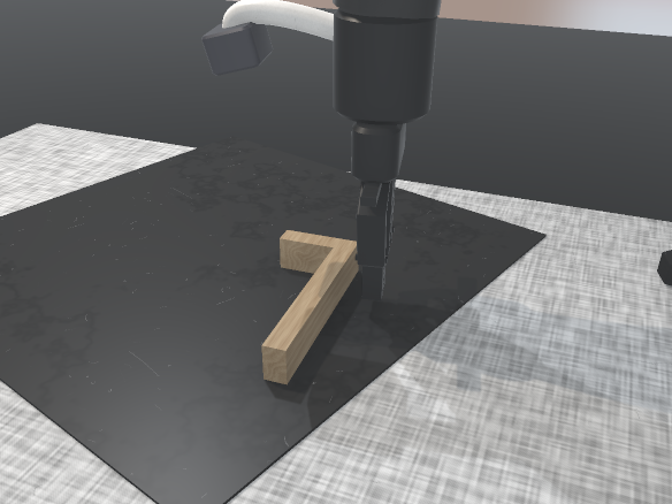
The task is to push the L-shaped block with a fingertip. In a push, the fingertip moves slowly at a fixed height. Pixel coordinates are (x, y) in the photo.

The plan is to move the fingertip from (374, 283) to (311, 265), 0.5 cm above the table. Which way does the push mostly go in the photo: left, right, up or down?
left

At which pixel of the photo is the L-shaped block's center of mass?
(314, 290)

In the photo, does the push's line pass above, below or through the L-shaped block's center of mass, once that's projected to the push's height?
Above it

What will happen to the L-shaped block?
It slides, and turns counterclockwise by about 25° (seen from above).
